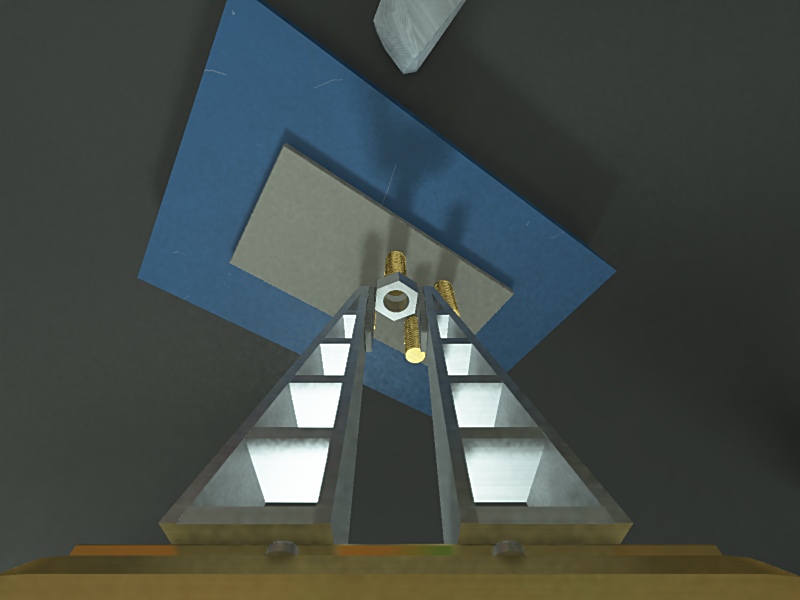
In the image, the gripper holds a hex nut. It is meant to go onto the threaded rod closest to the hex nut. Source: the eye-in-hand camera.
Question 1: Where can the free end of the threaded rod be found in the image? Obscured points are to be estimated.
(395, 286)

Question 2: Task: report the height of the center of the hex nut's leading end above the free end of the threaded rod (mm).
2.7

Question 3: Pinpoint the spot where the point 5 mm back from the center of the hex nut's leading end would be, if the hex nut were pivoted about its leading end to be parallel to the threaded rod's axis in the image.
(396, 297)

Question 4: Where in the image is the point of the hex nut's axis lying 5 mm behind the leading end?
(396, 297)

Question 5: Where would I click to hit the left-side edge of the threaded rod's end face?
(384, 286)

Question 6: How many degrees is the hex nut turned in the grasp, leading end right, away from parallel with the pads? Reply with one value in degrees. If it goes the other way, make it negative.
0

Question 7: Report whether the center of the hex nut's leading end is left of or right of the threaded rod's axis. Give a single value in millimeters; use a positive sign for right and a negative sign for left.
0.3

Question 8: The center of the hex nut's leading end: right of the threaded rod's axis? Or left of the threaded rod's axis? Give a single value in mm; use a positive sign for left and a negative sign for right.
-0.3

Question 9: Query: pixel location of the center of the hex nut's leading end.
(396, 290)

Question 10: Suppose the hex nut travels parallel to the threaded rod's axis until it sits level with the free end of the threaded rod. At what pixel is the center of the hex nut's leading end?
(396, 287)

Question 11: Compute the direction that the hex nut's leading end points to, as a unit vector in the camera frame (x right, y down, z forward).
[0.00, -0.53, 0.85]

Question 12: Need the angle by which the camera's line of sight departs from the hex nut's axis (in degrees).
29
